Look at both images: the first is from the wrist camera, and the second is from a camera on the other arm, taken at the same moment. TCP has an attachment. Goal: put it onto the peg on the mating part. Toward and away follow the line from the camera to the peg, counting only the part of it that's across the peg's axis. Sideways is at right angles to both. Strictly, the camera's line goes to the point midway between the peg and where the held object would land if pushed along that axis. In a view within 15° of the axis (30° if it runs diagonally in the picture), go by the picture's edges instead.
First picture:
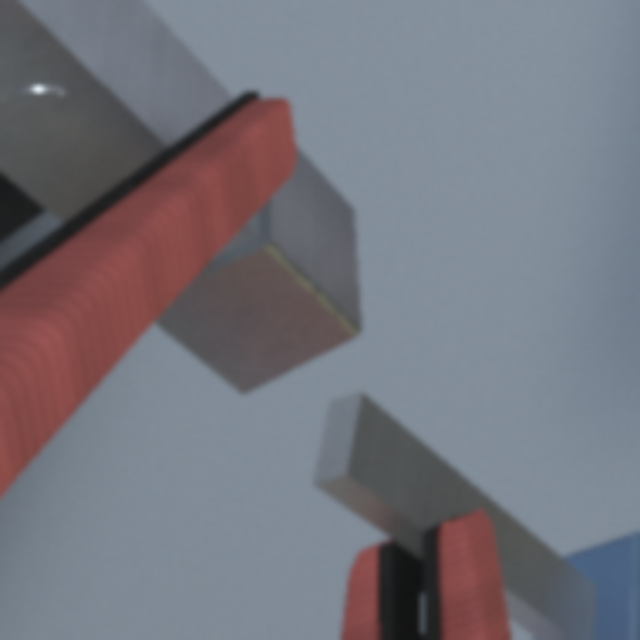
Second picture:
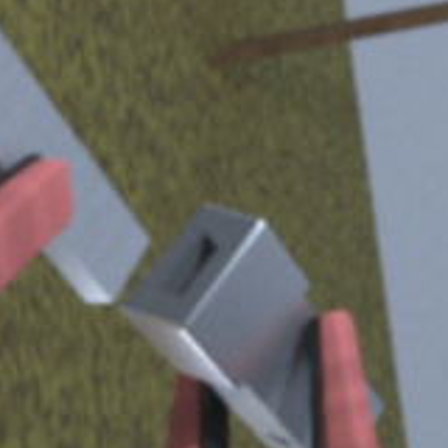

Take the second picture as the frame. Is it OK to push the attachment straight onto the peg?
No. Swing the attachment's back end 3 deg left, pivoting on its leading end. Roll it 15 deg clockwise, as seen from its back end. Move the attachment 4.4 mm left and 4.0 mm to the near side. Then push it straight on.
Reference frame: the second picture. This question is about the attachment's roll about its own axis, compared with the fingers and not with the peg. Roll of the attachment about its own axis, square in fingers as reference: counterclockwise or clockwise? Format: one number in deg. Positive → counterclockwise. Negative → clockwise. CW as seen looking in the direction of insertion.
+31
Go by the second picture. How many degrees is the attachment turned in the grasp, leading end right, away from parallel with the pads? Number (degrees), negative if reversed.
-3
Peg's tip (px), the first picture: [337, 436]
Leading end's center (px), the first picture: [301, 297]
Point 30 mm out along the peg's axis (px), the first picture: [91, 250]
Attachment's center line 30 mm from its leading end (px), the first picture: [42, 47]
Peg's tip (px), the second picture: [119, 270]
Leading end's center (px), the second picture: [192, 262]
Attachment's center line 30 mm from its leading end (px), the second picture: [303, 395]
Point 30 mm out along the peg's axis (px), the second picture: [243, 430]
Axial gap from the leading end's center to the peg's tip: 9.2 mm
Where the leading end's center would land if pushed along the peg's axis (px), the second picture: [154, 206]
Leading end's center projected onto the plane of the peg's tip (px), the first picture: [360, 349]
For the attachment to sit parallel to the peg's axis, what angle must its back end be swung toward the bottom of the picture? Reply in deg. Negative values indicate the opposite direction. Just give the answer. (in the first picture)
+1
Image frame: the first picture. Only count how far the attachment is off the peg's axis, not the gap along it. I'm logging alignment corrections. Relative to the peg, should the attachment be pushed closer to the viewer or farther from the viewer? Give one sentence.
It should be pushed closer to the viewer.
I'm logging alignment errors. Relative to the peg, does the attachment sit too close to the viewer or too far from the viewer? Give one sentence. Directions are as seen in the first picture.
It sits too far from the viewer.
